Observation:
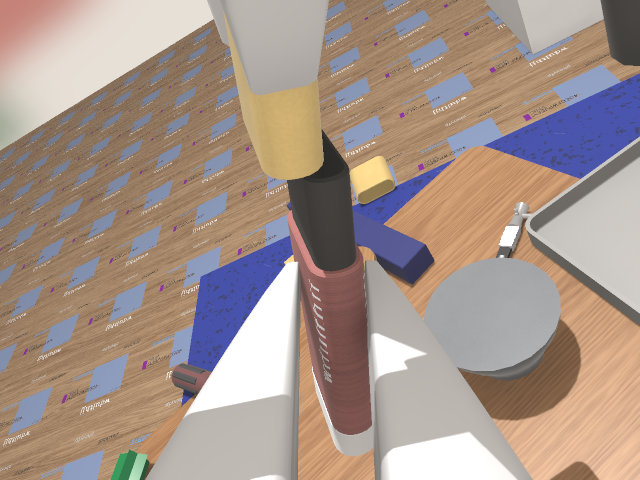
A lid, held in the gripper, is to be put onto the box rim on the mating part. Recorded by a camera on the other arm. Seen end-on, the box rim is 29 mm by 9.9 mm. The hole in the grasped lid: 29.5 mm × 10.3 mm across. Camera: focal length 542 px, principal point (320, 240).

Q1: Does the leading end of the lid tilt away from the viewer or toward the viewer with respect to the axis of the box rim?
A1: away
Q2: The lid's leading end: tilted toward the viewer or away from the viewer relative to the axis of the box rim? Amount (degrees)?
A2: 6° away
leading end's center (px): (281, 137)
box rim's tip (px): (311, 150)
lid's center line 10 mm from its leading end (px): (275, 95)
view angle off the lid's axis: 58°
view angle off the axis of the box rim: 63°
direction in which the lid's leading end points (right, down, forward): [0.07, 0.73, 0.68]
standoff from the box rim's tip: 3.7 mm
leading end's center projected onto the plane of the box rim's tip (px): (283, 153)
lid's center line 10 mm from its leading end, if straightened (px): (273, 93)
